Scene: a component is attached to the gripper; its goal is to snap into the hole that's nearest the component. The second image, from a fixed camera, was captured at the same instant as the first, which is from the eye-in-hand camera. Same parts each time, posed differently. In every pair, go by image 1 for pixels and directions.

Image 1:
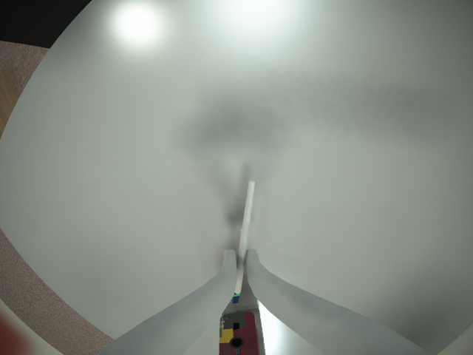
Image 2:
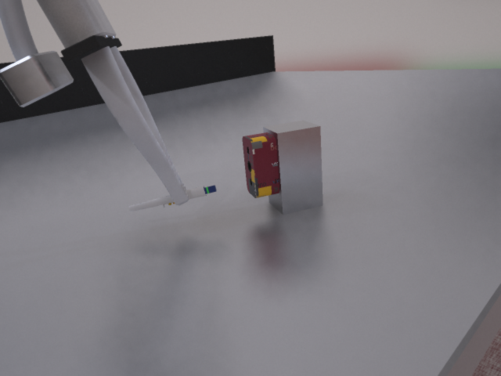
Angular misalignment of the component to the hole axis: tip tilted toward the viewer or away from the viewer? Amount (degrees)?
5 deg toward

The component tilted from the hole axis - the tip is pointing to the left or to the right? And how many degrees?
17 deg left
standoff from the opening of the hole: 26.5 mm

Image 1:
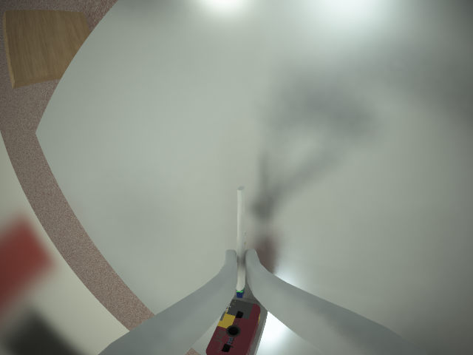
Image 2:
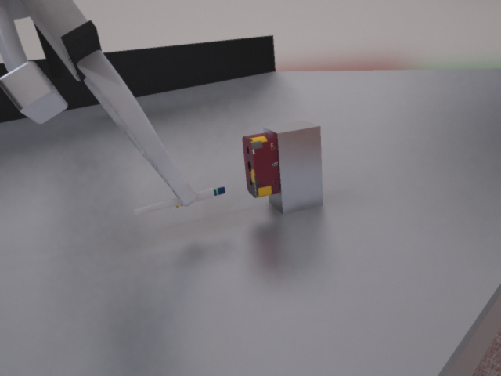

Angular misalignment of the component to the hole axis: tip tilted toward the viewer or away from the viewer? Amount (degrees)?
3 deg toward

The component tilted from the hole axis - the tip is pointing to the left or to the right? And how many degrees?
1 deg left
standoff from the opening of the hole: 20.8 mm

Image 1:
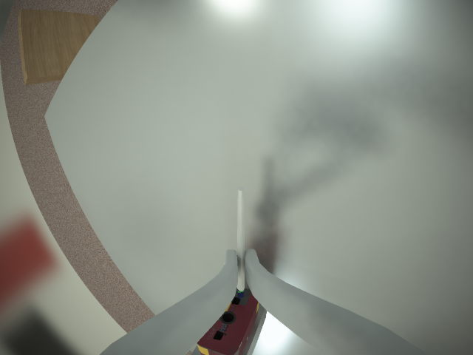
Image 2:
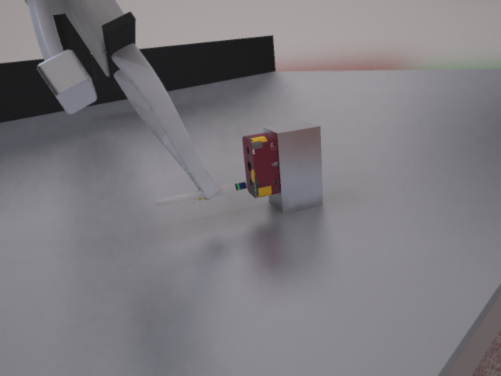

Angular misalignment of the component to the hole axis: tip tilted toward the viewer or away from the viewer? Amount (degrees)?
0 deg

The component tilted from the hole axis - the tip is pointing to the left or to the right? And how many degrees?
0 deg
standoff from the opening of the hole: 3.9 mm

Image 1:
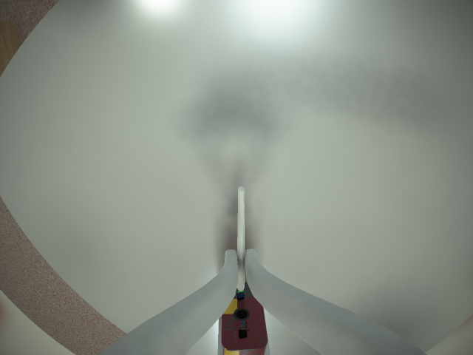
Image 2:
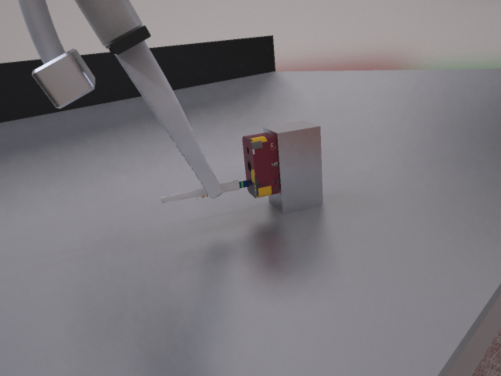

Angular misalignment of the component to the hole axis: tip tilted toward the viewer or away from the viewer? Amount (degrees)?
0 deg

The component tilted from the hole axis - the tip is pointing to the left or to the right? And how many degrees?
0 deg
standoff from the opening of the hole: 1.4 mm
